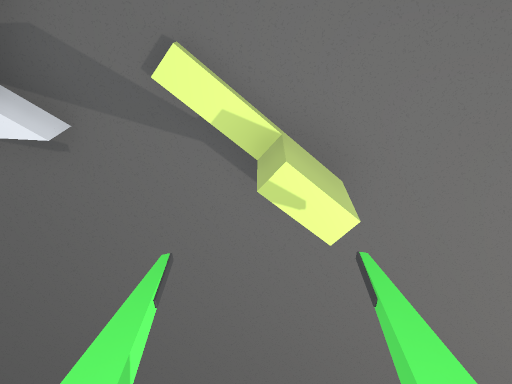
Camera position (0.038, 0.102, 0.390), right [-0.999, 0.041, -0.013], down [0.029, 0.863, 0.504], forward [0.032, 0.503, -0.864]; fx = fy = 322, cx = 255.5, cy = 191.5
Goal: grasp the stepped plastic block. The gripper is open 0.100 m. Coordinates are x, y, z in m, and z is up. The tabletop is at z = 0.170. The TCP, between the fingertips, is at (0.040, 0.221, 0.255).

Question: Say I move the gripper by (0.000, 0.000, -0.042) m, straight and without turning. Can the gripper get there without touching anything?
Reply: No.
